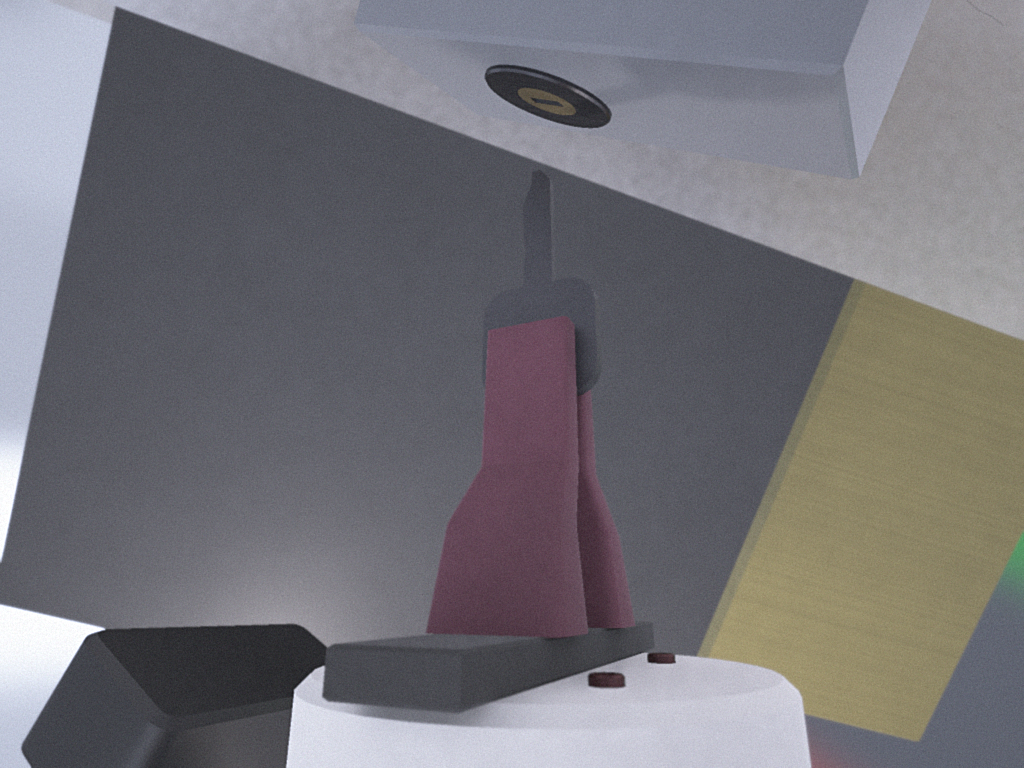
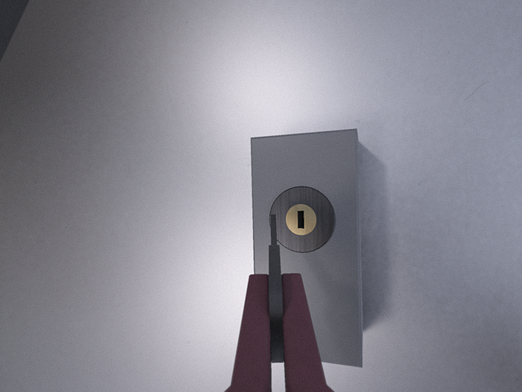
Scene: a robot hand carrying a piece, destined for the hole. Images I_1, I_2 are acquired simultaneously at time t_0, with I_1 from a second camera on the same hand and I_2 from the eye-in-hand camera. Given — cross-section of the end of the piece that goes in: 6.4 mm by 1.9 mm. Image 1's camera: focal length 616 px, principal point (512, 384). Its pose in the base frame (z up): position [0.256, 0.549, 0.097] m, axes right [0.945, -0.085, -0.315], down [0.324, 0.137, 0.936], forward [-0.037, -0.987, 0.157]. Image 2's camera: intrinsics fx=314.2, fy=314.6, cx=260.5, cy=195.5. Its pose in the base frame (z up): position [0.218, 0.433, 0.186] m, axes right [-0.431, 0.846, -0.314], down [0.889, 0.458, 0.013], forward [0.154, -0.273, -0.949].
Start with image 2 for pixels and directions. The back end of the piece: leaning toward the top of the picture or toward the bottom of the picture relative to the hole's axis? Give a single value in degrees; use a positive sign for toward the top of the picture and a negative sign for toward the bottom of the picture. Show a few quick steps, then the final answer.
Leading end at (273, 216)
50 mm back along its center line: (276, 335)
If it were straight, that would be at (210, 233)
The difference has a component of 106.7 px toward the bottom of the picture
At about 4.39 px/mm, that's 106.7 / 4.39 = 24.3 mm
Its back end leans asin(24.3 / 50) = 29° that way, so its leading end points toward the top of the picture
Answer: -29
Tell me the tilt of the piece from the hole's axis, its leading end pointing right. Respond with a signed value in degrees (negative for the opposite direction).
-15
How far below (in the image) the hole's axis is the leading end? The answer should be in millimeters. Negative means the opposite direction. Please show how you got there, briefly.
Leading end at (273, 216), hole at (300, 219)
Gap along the axis ≈ 12.4 mm
Pushed straight in, it lands at (281, 214)
Its miss has a component of 4.8 px toward the top of the picture
Scale that way ≈ 2.47 px/mm
Offset = 4.8 / 2.47 = 1.9 mm
Answer: -1.9
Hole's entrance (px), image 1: (546, 101)
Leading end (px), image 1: (537, 173)
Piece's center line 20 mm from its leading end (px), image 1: (538, 253)
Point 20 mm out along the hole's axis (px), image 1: (515, 198)
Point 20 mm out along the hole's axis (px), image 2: (289, 224)
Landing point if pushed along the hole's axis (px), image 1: (556, 116)
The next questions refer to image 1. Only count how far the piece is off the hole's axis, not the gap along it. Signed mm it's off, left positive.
-2.8 mm
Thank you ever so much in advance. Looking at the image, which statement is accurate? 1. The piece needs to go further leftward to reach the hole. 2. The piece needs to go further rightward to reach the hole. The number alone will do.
1
